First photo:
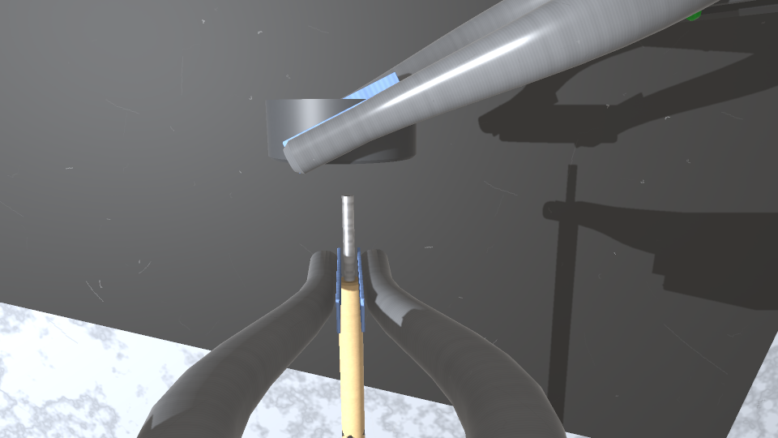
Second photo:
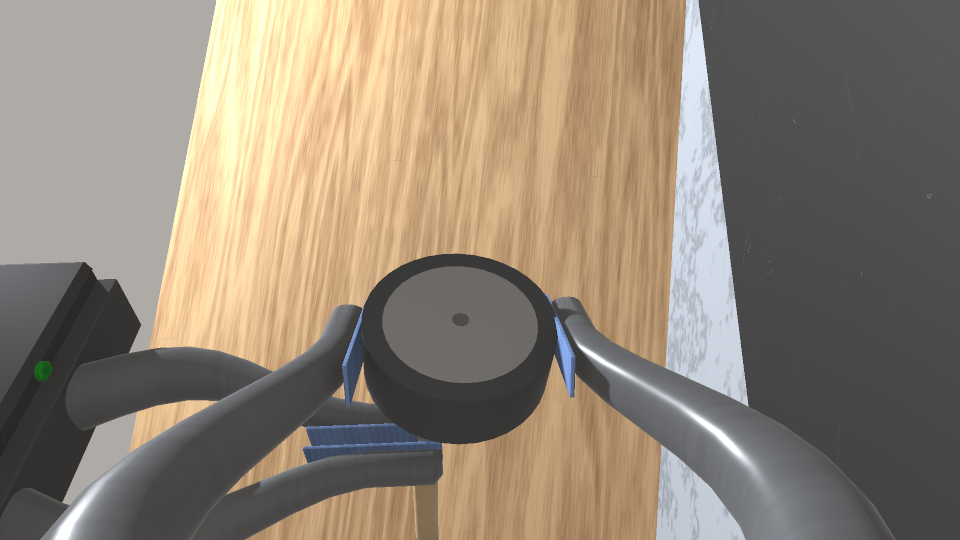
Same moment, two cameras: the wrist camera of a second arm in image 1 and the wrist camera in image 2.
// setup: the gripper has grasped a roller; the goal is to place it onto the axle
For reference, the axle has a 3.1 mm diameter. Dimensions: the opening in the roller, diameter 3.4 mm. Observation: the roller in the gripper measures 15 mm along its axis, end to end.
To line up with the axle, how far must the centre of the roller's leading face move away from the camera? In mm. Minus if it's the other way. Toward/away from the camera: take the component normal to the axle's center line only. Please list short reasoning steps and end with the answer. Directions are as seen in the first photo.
The first photo: leading end at [343, 156], axle at [347, 195]
The second photo: leading end at [456, 365], axle at [422, 394]
Let g be the gap along the axis, d the offset away from the first photo's camera, and s the offset to the right in the first photo
s ≈ -0.9 mm
In the first photo it looks 10.2 mm out along the axis: 0.98 g + 0.21 d = 10.2
In the second photo it looks 7.4 mm across the axis (right is positive): 1.0 d - 0.04 s = 7.4
Solving: g = 8.8 mm, d = 7.4 mm
Final answer: -7.4
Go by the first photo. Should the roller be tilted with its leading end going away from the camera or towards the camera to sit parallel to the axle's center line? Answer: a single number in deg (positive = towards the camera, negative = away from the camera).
-3
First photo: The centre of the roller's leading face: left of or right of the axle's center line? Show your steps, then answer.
Leading end at [343, 156], axle at [347, 195]
Gap along the axis ≈ 8.9 mm
Pushed straight on, it lands at [344, 189]
Its miss has a component of 3.3 px left
Scale that way ≈ 3.79 px/mm
Offset = 3.3 / 3.79 = 0.9 mm
Final answer: left
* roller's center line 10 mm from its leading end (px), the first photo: [342, 118]
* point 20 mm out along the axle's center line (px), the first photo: [345, 116]
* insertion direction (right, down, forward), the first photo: [0.00, 0.97, 0.25]
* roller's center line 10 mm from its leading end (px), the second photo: [459, 335]
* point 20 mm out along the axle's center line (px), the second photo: [420, 335]
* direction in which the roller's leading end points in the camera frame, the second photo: [-0.09, 0.72, 0.68]
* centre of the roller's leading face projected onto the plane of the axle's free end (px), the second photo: [455, 390]
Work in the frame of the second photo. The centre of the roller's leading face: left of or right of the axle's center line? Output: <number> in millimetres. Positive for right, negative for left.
7.3
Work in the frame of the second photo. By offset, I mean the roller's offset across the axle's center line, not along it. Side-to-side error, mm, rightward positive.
7.3 mm
